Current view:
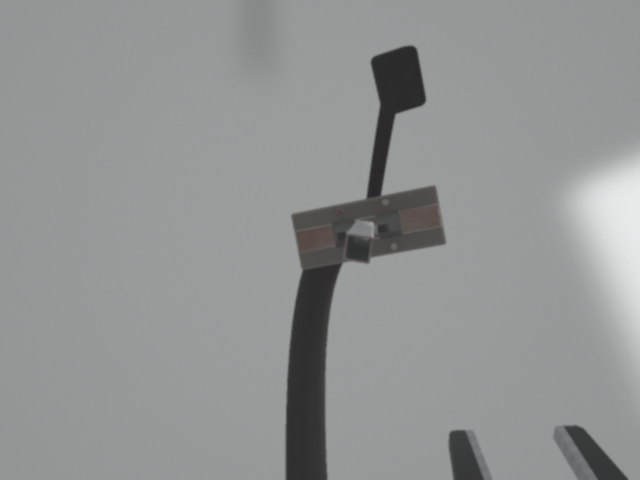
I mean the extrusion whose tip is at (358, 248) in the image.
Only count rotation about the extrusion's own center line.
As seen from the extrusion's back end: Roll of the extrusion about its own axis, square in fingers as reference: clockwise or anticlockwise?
anticlockwise
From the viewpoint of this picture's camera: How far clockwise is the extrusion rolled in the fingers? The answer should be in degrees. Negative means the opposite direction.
19
